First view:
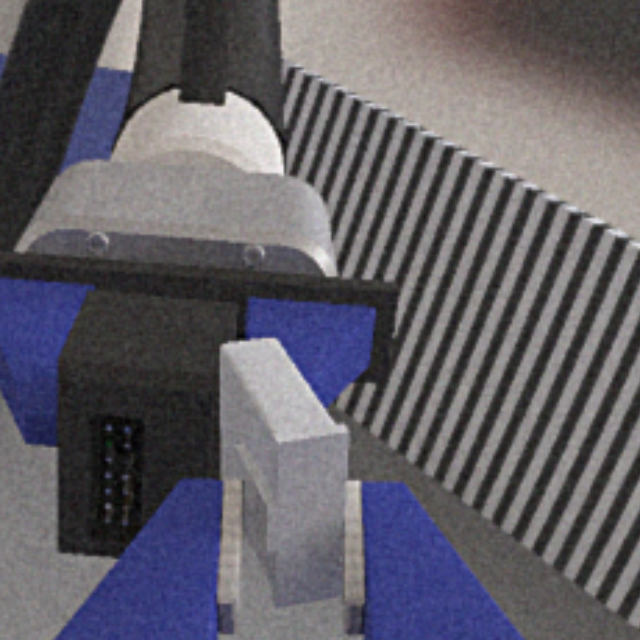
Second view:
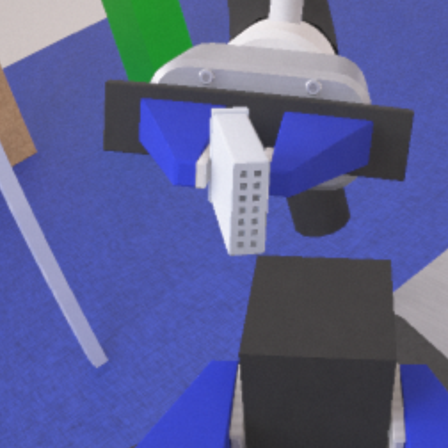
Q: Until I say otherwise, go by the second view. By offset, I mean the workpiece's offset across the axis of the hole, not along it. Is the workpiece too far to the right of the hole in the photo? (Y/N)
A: N
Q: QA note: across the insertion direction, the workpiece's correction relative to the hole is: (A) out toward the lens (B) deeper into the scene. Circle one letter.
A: B
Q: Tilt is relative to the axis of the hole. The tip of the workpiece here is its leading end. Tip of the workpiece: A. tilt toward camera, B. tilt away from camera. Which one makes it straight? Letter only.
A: B
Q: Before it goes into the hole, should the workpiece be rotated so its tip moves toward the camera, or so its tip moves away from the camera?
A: It should be rotated so its tip moves away from the camera.
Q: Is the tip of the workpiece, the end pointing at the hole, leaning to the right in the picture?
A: Yes
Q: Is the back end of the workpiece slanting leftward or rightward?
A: It slants leftward.
